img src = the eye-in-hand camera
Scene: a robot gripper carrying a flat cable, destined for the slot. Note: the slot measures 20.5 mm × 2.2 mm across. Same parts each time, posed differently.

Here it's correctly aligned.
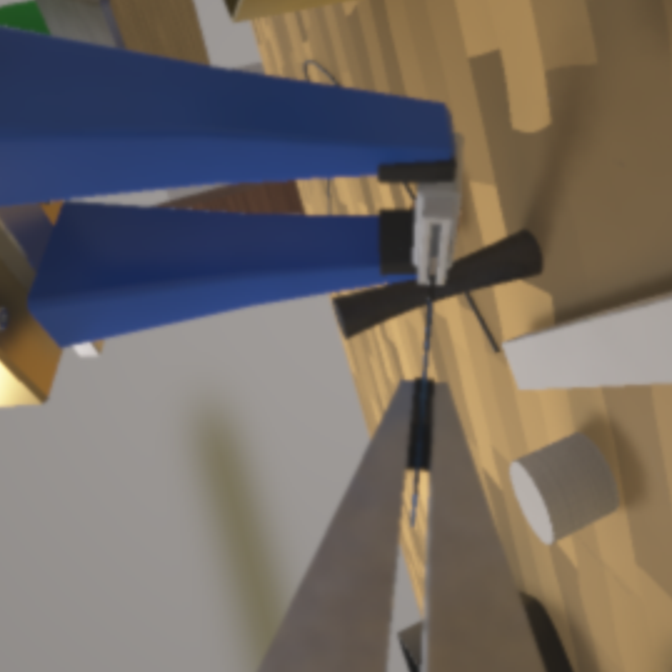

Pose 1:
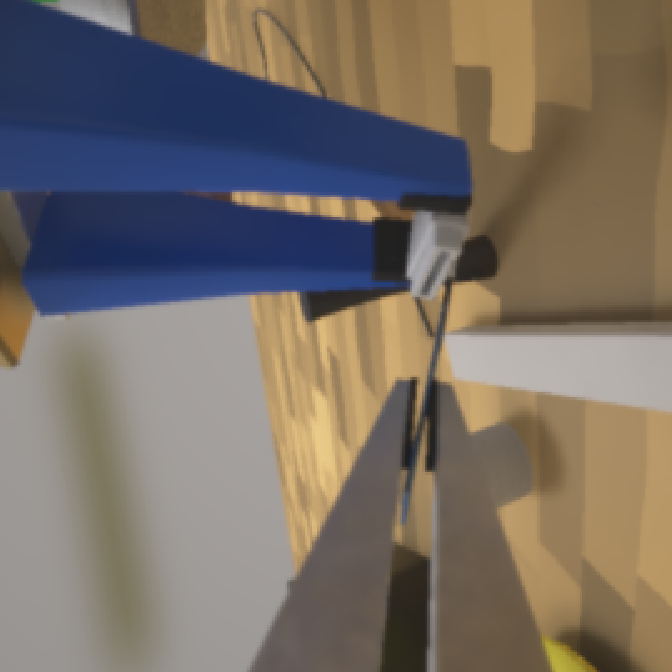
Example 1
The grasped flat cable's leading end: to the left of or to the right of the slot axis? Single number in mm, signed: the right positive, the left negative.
3.5

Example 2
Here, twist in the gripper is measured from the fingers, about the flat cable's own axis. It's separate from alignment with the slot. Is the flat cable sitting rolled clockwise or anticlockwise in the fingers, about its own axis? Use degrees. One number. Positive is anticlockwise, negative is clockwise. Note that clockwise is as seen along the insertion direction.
0

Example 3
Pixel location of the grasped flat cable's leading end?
(449, 286)

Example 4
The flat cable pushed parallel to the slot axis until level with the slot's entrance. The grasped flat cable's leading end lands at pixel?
(452, 244)

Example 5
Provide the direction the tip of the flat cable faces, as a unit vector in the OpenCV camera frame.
[0.18, -0.76, 0.62]
